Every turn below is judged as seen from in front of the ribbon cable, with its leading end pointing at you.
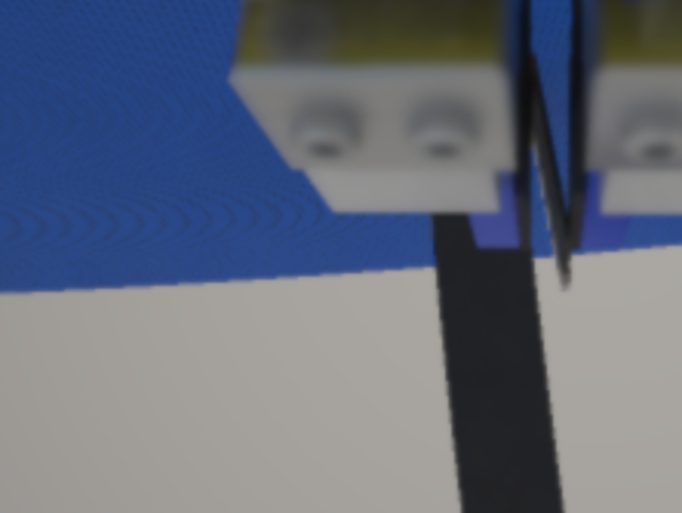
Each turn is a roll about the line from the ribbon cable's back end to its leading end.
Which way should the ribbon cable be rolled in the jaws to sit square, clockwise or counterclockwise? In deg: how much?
10.6° counterclockwise
